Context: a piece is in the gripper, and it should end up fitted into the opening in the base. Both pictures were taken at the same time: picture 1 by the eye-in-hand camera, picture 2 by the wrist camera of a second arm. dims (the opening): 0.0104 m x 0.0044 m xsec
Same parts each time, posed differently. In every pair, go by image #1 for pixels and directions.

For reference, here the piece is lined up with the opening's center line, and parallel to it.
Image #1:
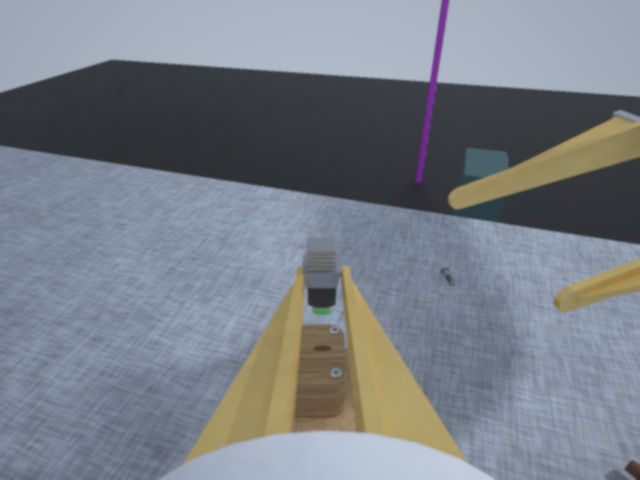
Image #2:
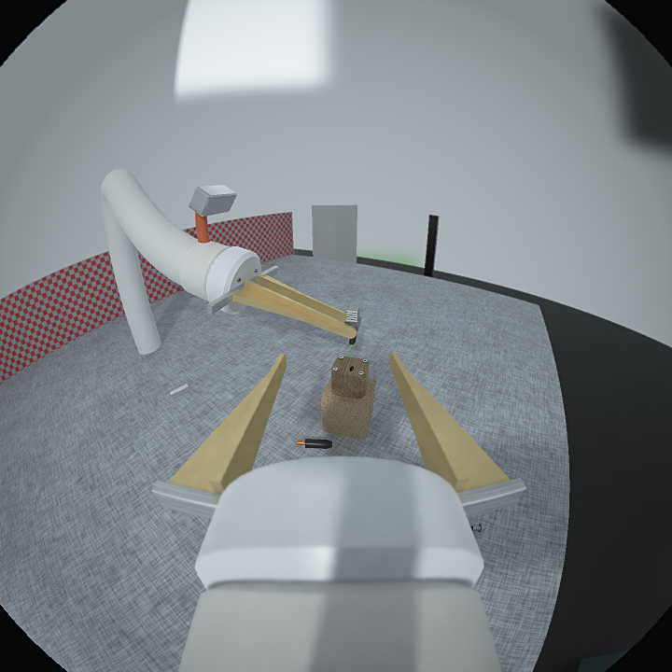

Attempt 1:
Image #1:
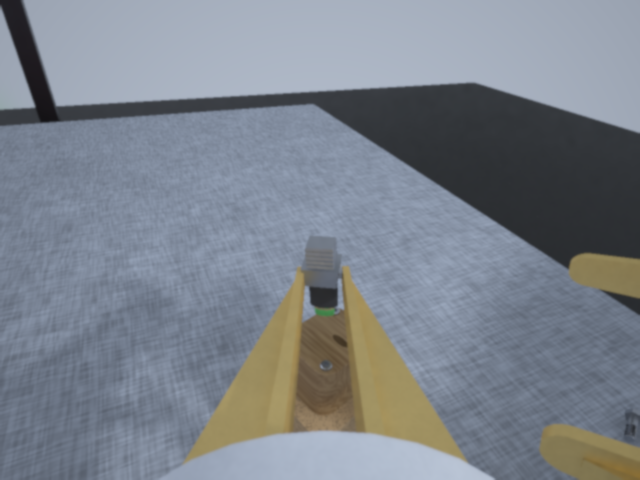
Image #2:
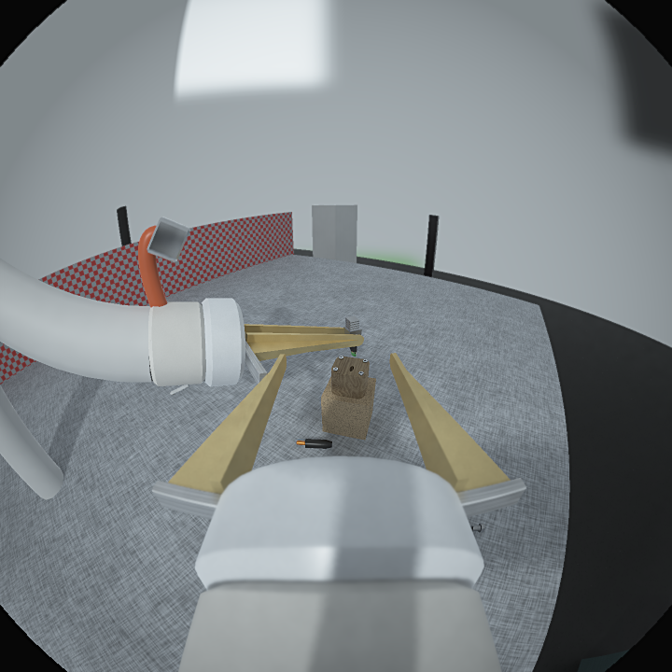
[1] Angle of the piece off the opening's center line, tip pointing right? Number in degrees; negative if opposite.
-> 5

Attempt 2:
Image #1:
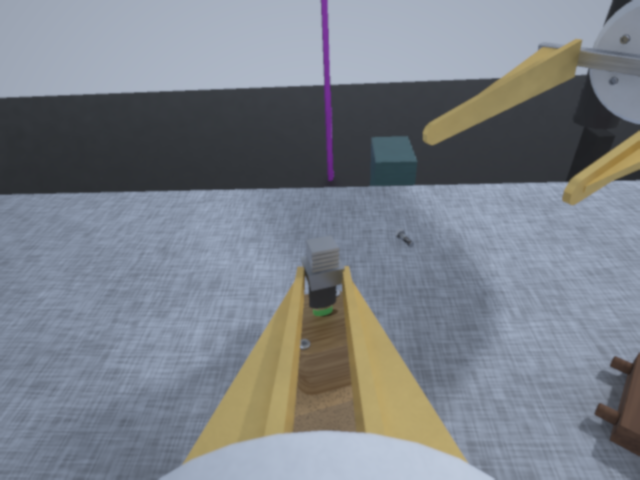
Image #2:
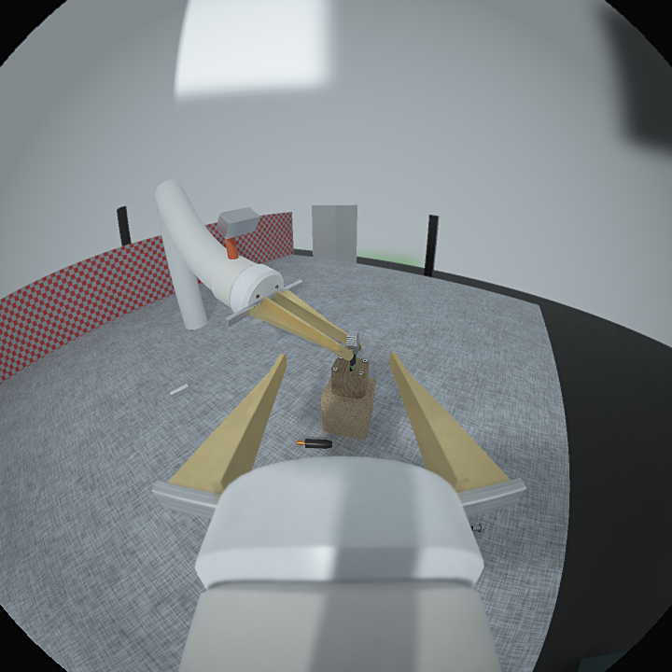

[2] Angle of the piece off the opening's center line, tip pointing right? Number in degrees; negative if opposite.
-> -2

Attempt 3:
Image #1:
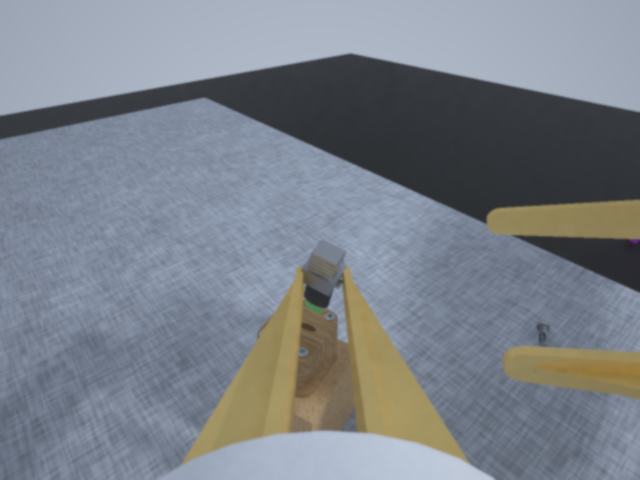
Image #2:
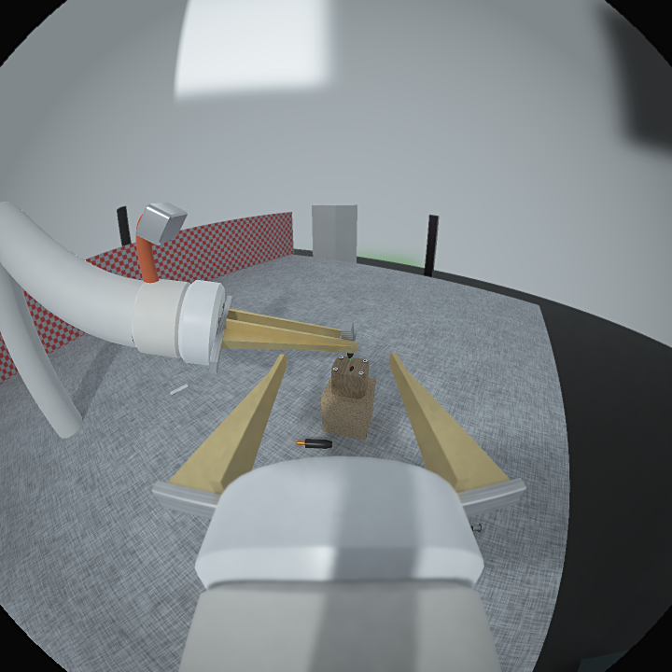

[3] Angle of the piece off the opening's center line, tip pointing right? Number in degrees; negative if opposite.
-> -9

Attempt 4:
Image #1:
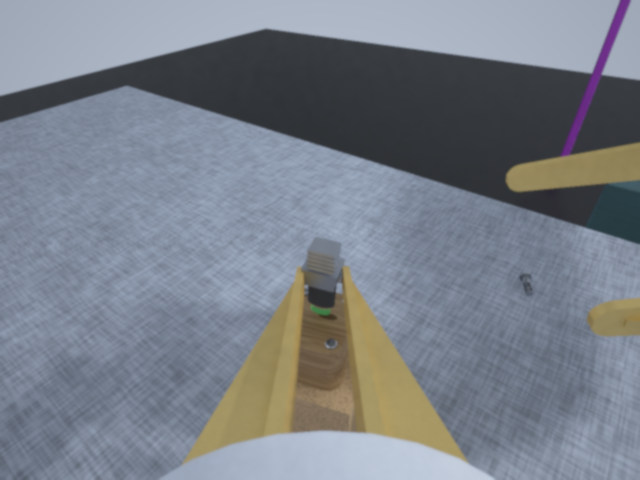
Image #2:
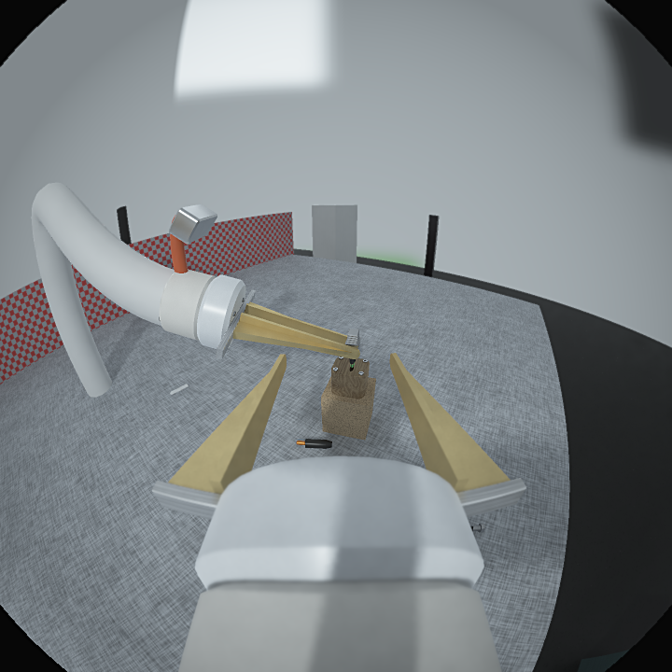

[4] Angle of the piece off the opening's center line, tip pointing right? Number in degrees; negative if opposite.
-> -4
